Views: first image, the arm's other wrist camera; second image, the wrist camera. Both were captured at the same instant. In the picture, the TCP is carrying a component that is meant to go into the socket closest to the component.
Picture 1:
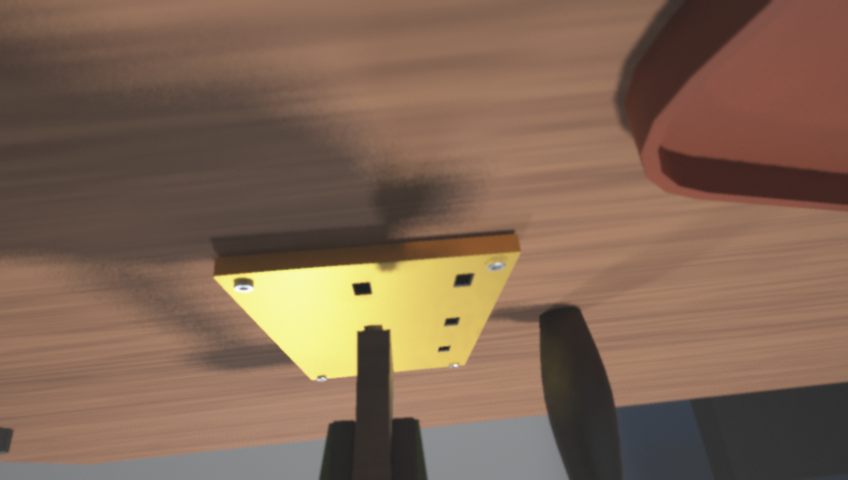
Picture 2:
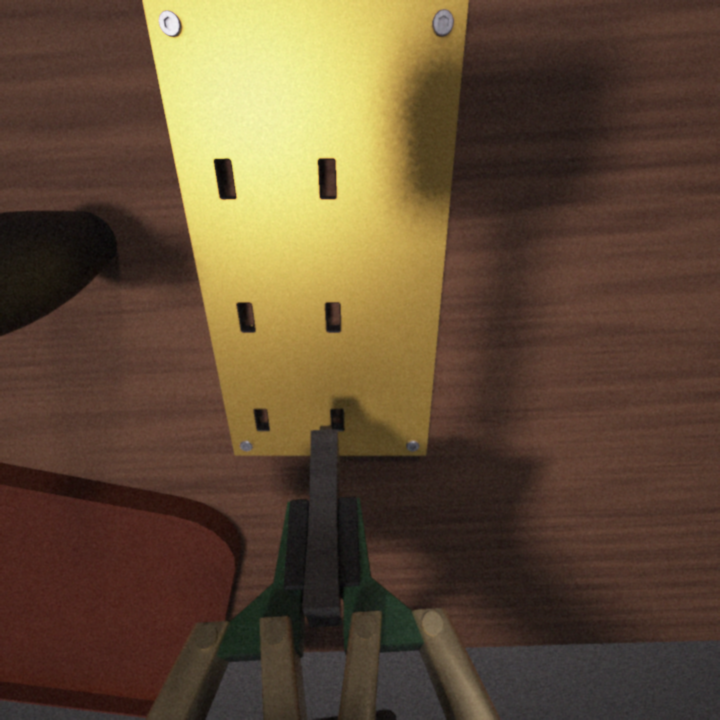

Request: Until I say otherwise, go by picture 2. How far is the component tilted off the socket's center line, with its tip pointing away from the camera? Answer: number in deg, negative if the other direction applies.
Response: -18
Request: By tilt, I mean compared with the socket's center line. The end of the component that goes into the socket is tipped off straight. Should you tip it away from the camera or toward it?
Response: away
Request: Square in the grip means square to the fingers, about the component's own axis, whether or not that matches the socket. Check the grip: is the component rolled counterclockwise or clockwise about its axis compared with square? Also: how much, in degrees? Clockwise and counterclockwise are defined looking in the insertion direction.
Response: 0 degrees
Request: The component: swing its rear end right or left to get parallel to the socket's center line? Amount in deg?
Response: 5 degrees left
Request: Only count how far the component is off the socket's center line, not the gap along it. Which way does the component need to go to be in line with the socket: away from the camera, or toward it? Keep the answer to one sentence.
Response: It needs to go away from the camera.
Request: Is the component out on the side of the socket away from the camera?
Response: No
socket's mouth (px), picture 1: [362, 289]
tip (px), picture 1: [376, 333]
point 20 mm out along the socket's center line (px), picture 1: [366, 363]
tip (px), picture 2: [326, 432]
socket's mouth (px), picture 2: [337, 420]
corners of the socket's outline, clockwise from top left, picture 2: [331, 409], [342, 409], [343, 430], [332, 430]
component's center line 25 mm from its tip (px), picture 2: [325, 505]
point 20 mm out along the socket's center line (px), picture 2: [333, 458]
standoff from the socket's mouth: 11.4 mm
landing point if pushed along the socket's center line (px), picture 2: [328, 411]
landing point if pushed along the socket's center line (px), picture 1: [374, 292]
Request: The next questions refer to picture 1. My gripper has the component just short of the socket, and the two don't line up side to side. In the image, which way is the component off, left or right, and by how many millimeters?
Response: Right, 3.1 mm
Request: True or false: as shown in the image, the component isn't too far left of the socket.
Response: True
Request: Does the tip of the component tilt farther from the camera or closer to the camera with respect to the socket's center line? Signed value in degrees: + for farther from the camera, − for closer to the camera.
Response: 18
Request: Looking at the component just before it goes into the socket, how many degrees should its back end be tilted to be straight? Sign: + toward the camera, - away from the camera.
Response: -18°
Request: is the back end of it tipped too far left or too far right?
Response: left
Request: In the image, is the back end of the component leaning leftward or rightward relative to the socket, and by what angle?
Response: Leftward, 4°
